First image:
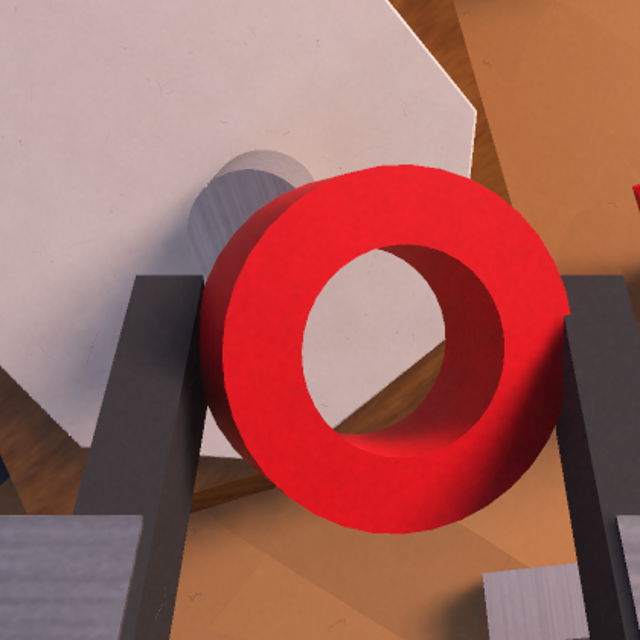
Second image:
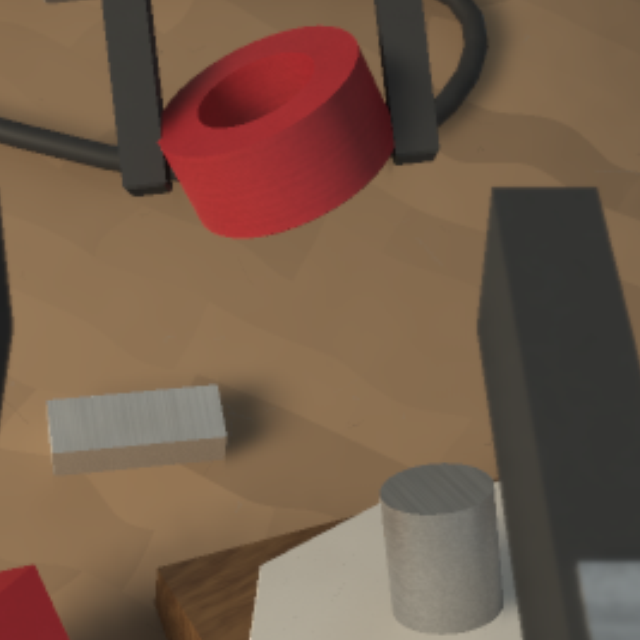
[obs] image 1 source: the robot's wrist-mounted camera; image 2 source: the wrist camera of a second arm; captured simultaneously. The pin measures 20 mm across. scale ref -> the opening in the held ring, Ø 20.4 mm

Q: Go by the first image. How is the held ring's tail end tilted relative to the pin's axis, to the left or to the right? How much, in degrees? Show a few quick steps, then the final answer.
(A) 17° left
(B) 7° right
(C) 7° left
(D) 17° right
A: Leading end at (357, 341)
10 mm back along its center line: (385, 347)
If it were straight, that would be at (355, 369)
The difference has a component of 30.3 px to the right
At about 9.98 px/mm, that's 30.3 / 9.98 = 3.0 mm
Its tail end leans asin(3.0 / 10) = 17° that way, so its leading end points to the left
Answer: D
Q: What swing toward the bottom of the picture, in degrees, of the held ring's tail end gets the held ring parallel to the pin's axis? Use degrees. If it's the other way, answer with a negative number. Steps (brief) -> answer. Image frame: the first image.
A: Leading end at (357, 341)
10 mm back along its center line: (385, 347)
If it were straight, that would be at (355, 369)
The difference has a component of 19.8 px toward the top of the picture
At about 9.53 px/mm, that's 19.8 / 9.53 = 2.1 mm
Its tail end leans asin(2.1 / 10) = 12° that way, so its leading end points toward the bottom of the picture
Answer: 12
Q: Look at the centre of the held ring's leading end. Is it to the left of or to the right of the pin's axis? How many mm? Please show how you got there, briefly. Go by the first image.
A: Leading end at (357, 341), pin at (251, 233)
Gap along the axis ≈ 59.9 mm
Pushed straight on, it lands at (364, 232)
Its miss has a component of 113.1 px to the right
Scale that way ≈ 6.38 px/mm
Offset = 113.1 / 6.38 = 17.7 mm
Answer: right, 17.7 mm
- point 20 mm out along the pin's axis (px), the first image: (236, 261)
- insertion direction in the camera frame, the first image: [0.00, -0.31, 0.95]
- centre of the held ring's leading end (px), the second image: (296, 171)
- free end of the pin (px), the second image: (436, 488)
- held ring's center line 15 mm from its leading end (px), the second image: (258, 96)
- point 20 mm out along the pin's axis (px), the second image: (426, 383)
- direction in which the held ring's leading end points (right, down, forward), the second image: [0.42, 0.75, 0.52]
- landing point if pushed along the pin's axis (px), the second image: (335, 499)
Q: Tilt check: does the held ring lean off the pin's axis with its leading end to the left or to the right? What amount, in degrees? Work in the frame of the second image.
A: right, 17°
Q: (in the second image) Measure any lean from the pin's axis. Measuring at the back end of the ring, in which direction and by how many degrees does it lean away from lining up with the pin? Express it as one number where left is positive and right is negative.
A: +17°
